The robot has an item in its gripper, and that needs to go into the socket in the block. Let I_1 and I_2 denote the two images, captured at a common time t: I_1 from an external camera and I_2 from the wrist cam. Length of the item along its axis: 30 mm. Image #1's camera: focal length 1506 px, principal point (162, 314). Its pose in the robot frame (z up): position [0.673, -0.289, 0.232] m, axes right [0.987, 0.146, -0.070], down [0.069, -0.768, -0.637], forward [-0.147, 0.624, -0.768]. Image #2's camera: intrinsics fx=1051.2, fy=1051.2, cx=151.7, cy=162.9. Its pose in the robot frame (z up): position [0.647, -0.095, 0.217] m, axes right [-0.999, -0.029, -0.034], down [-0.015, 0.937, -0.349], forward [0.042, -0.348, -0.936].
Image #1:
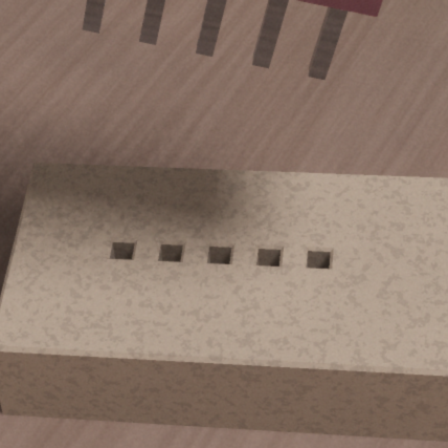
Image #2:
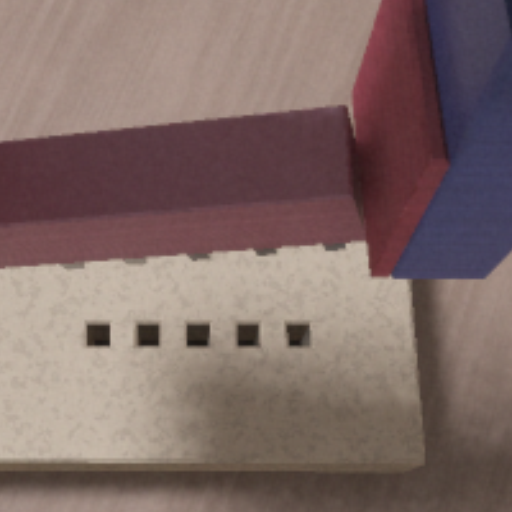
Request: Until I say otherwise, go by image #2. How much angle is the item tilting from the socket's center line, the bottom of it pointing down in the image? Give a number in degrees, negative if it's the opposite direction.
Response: -0.6
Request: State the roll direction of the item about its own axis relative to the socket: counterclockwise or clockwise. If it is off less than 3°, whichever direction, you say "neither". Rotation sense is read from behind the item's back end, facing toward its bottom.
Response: neither
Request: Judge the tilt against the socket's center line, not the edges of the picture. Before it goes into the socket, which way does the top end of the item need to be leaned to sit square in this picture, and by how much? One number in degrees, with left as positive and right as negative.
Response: -13.5°
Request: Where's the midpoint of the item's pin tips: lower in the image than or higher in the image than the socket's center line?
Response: Higher
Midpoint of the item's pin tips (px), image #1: (204, 49)
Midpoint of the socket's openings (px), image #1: (219, 253)
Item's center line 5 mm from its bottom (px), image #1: (211, 21)
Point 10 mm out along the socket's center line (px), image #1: (216, 210)
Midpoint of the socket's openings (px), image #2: (198, 334)
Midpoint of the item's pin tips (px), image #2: (201, 250)
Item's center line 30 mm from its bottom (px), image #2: (130, 170)
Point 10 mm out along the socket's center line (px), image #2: (198, 321)
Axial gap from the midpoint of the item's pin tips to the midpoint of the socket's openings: 44.0 mm
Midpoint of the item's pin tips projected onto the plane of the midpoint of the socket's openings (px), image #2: (198, 325)
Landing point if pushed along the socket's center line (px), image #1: (218, 260)
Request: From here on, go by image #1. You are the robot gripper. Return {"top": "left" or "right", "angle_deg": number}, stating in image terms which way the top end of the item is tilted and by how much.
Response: {"top": "right", "angle_deg": 13.4}
